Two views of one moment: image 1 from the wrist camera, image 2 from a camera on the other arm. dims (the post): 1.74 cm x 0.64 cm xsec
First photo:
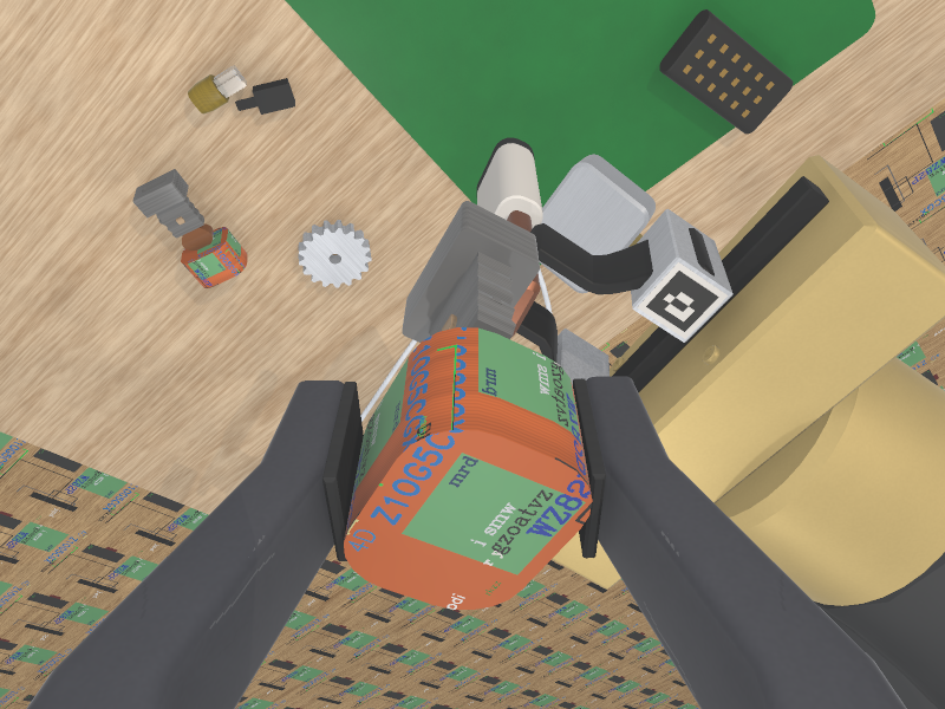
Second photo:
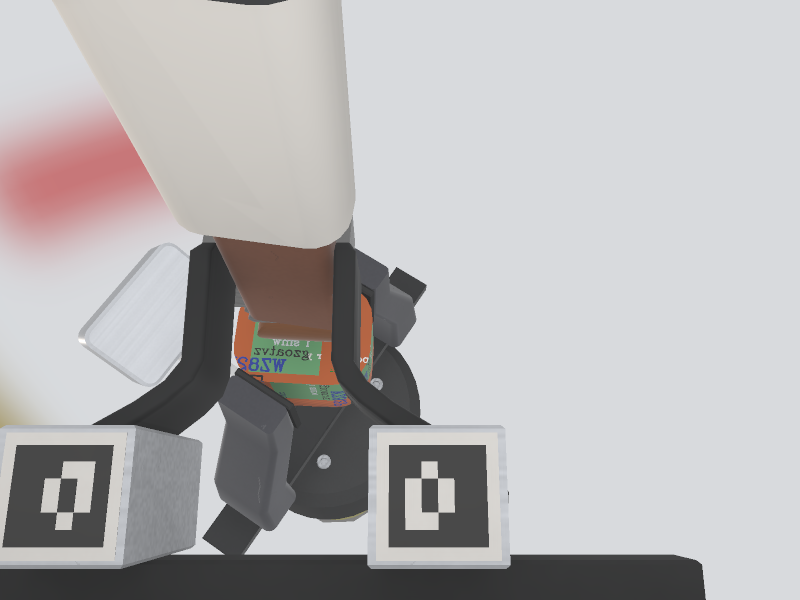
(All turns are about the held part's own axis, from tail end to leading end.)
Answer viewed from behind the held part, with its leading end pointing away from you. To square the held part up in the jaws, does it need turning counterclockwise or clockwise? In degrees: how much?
counterclockwise, 30°
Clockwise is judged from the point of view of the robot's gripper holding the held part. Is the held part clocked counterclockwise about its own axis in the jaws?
no
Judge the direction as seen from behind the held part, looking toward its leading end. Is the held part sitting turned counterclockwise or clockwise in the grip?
clockwise
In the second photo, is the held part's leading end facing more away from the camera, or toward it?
toward
